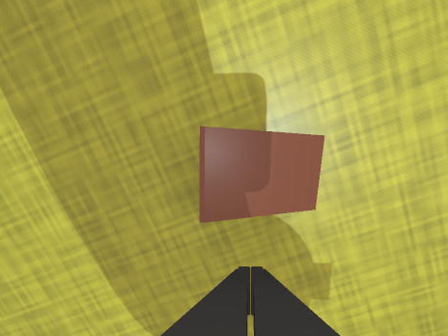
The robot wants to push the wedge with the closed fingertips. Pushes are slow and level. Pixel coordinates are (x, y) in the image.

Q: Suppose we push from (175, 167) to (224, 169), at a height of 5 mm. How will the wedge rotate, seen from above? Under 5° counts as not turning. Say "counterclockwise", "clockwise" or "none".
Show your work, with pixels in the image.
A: In the image, it goes mostly right.
The center of mass is at (250, 172).
The push's line passes through the center of mass.
Pushing right, through the center of mass, slides it with almost no turn.
Answer: none
